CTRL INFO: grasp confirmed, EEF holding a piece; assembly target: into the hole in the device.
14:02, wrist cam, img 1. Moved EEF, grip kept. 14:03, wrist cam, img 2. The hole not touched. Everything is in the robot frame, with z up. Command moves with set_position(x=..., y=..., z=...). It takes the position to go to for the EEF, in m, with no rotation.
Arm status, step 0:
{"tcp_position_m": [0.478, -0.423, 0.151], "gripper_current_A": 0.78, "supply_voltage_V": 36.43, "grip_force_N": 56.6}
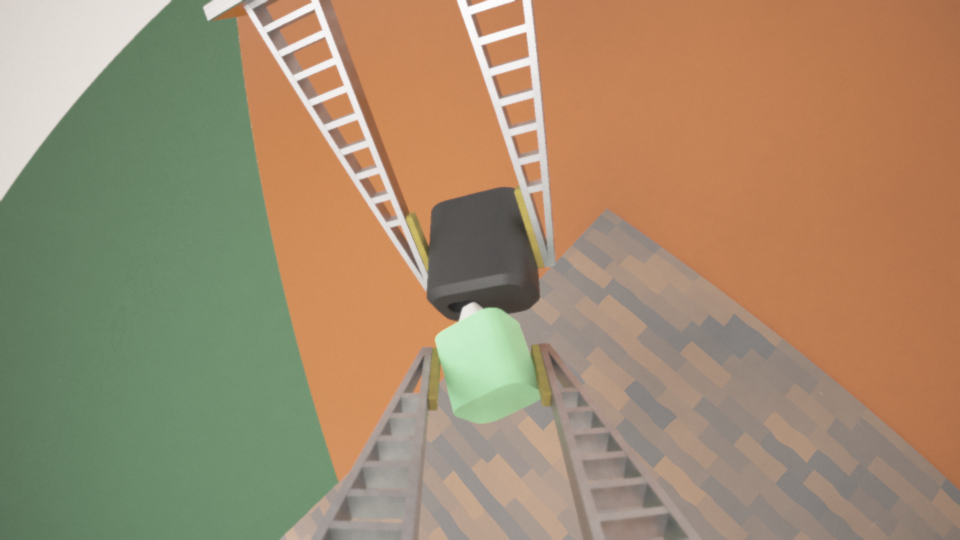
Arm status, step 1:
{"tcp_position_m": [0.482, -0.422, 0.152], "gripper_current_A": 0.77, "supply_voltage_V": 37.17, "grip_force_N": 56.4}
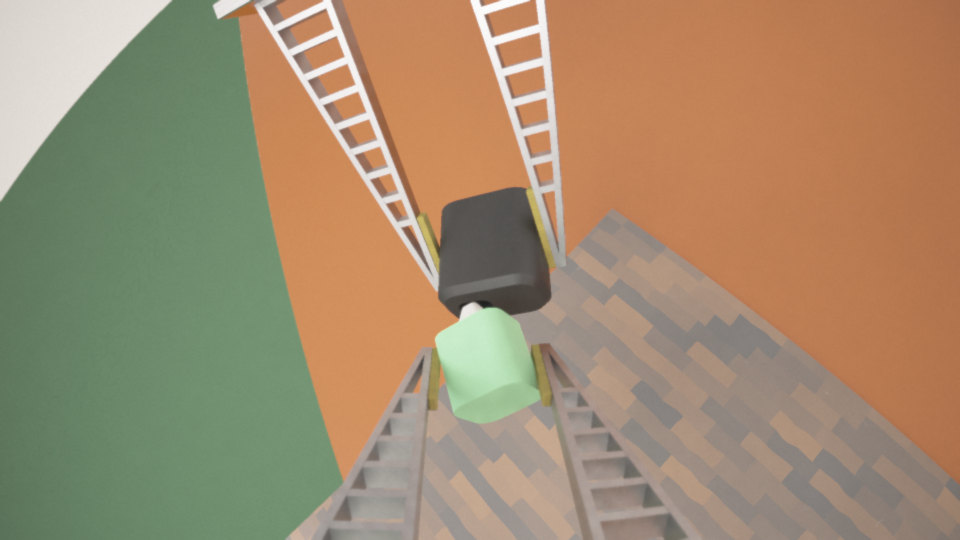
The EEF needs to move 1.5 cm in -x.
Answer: set_position(x=0.467, y=-0.422, z=0.152)
